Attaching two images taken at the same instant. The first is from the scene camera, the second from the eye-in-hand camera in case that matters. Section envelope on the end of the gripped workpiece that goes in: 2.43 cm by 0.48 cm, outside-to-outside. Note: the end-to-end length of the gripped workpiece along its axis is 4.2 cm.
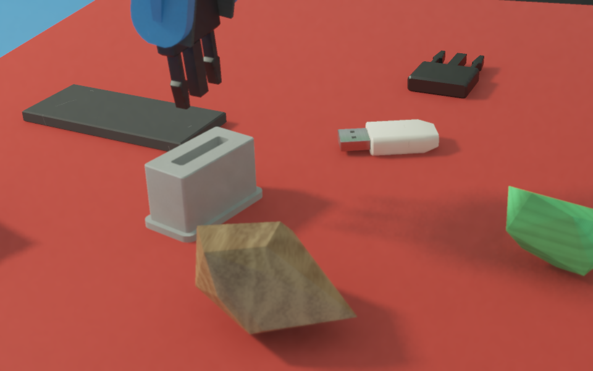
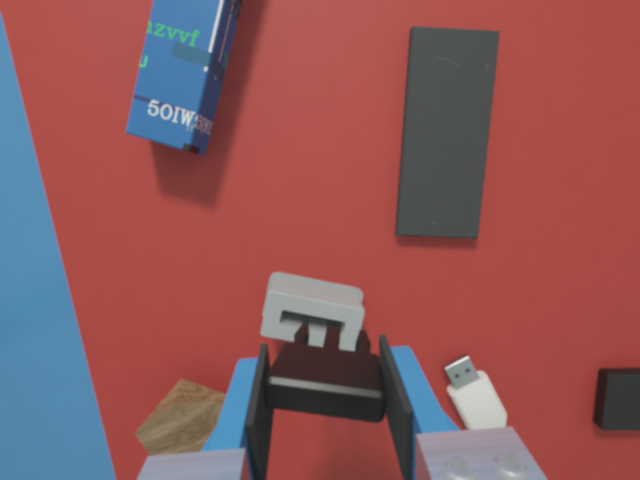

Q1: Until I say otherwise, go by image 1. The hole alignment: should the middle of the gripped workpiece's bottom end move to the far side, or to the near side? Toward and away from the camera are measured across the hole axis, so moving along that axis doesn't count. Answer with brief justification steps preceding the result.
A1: Image 1: tip at (199, 94), hole at (200, 150)
Image 2: tip at (333, 333), hole at (312, 322)
Let g be the gap along the axis, d the offset away from image 1's camera, and s the offset to the right in image 1
s ≈ 1.2 mm
In image 1 it looks 19.4 mm out along the axis: 0.9 g + 0.43 d = 19.4
In image 2 it looks 7.1 mm across the axis (right is positive): 0.84 d + 0.54 s = 7.1
Solving: g = 17.9 mm, d = 7.7 mm
Final answer: near side
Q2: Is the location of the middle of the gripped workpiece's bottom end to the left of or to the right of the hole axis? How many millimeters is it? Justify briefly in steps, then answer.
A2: Tip at (199, 94), hole at (200, 150)
Gap along the axis ≈ 17.8 mm
Pushed straight in, it lands at (203, 140)
Its miss has a component of 3.4 px right
Scale that way ≈ 2.85 px/mm
Offset = 3.4 / 2.85 = 1.2 mm
Final answer: right, 1.2 mm
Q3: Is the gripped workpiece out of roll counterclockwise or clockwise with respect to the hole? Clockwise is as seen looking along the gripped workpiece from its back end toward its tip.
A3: counterclockwise
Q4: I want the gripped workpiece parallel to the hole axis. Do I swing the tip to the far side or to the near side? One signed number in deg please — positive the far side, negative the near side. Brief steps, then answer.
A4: Tip at (199, 94)
10 mm back along its center line: (195, 68)
If it were straight, that would be at (197, 67)
The difference has a component of 0.8 px to the near side
At about 1.02 px/mm, that's 0.8 / 1.02 = 0.8 mm
Its back end leans asin(0.8 / 10) = 5° that way, so its tip points to the far side
Final answer: -5
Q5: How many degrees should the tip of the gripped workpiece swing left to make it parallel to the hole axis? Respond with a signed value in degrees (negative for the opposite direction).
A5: 4
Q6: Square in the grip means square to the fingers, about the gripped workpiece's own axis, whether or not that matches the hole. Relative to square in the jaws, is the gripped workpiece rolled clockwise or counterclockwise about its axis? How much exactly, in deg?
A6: clockwise, 10°
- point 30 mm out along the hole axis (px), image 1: (193, 69)
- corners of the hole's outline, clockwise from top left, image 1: (169, 161), (218, 135), (230, 139), (181, 166)
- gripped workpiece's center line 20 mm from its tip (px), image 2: (329, 359)
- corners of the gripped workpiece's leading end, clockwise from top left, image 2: (302, 322), (366, 330), (365, 344), (300, 336)
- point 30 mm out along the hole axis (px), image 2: (312, 358)
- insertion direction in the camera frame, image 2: [-0.02, -0.14, 0.99]
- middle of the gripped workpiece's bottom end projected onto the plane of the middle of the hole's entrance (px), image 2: (331, 315)
